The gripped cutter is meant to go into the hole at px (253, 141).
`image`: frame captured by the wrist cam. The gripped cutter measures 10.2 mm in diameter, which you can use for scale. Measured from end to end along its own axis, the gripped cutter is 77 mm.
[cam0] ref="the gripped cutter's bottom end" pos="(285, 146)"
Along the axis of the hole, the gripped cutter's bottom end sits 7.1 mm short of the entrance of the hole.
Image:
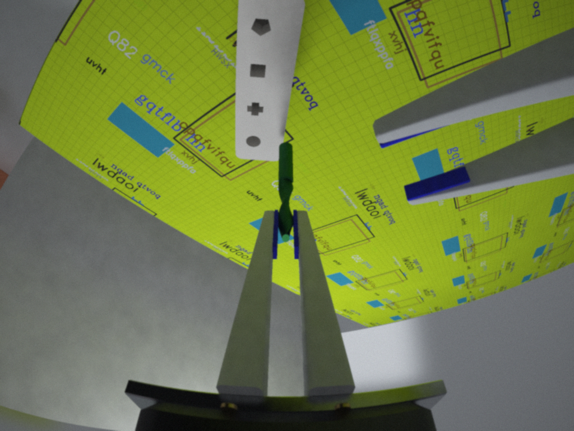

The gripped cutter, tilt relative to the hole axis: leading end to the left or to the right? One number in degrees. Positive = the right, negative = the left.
0
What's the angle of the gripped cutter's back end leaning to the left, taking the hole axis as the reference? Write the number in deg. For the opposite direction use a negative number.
0
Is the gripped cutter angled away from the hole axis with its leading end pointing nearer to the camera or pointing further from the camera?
Nearer
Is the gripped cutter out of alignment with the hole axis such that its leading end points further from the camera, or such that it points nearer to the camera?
Nearer
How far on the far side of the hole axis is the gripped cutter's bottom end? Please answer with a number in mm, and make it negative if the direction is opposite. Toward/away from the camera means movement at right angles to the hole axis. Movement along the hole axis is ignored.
-3.3
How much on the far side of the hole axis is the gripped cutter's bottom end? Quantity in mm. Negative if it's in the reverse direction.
-3.3
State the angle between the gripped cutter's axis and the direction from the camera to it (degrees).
44 deg
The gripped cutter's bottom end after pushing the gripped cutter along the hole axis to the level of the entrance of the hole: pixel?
(285, 140)
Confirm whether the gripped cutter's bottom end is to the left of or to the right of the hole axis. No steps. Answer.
Right
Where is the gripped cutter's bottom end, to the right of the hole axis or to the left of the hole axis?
Right
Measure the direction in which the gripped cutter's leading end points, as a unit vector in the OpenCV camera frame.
[0.00, -0.84, 0.54]
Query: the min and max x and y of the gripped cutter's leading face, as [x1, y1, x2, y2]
[280, 142, 291, 150]
